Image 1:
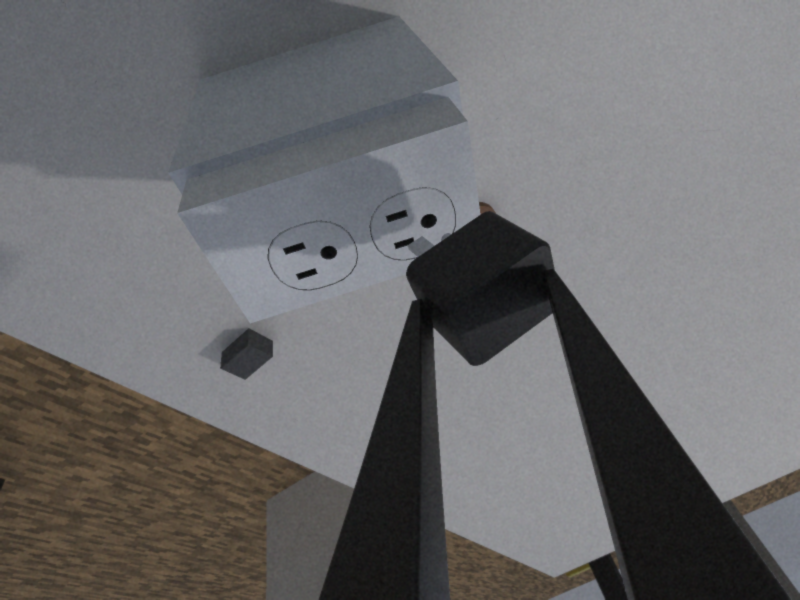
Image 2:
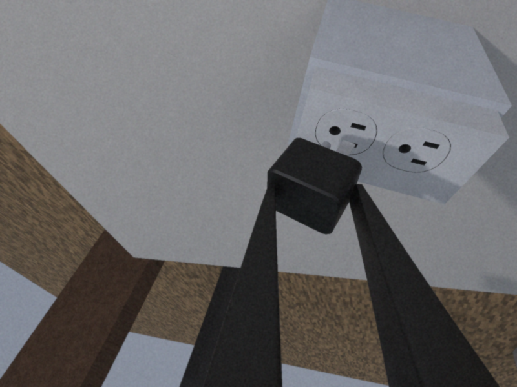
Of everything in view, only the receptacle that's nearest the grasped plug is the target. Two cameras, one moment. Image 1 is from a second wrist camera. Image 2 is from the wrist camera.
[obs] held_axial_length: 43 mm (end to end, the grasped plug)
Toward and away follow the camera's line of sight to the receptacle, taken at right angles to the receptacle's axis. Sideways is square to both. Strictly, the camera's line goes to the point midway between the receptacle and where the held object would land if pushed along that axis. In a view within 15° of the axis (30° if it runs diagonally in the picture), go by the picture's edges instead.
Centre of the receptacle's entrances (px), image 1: (413,225)
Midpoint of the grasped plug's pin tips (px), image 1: (432,247)
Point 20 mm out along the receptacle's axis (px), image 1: (426,257)
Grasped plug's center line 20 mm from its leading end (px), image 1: (464,272)
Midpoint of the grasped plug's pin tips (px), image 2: (337,148)
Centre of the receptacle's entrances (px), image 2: (345,133)
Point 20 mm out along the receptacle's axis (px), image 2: (342,157)
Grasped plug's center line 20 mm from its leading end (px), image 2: (321,172)
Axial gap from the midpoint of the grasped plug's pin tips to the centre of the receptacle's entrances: 15.1 mm
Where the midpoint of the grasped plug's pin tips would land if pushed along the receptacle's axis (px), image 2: (339,130)
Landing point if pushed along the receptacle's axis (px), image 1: (422,224)

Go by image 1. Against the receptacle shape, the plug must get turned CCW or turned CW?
CW

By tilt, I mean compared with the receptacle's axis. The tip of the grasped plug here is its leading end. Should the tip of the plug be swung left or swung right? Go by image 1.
It should be swung right.

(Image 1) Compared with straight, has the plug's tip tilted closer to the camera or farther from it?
Farther from the camera.

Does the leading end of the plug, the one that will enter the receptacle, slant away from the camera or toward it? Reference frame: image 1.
away

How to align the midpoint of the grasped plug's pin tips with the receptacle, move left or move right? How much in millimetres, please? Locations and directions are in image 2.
Right, 3.0 mm

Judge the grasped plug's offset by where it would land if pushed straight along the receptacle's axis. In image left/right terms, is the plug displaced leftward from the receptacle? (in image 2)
Yes
